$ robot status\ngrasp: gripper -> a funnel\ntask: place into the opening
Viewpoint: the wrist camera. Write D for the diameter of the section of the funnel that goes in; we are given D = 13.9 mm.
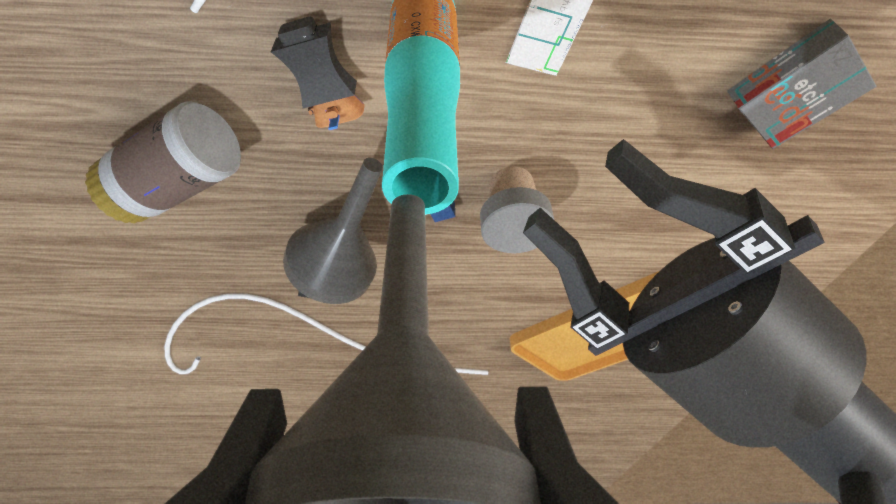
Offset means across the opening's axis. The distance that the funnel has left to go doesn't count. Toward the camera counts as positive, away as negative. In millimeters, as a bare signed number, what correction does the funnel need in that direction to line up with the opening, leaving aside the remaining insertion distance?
4
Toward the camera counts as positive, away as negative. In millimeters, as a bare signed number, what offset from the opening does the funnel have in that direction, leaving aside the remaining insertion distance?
-4
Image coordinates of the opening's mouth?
(420, 188)
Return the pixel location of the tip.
(408, 206)
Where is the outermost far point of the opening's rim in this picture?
(419, 208)
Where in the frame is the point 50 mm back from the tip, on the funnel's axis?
(402, 339)
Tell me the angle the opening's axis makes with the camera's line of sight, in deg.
43°
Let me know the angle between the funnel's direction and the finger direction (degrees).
21°
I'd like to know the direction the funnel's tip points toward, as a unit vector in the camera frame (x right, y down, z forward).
[-0.02, -0.77, 0.64]
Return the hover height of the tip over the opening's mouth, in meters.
0.004 m
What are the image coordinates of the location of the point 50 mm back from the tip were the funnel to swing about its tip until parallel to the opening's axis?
(402, 339)
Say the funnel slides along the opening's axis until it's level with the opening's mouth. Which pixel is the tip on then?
(408, 197)
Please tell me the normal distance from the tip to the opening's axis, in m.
0.006 m
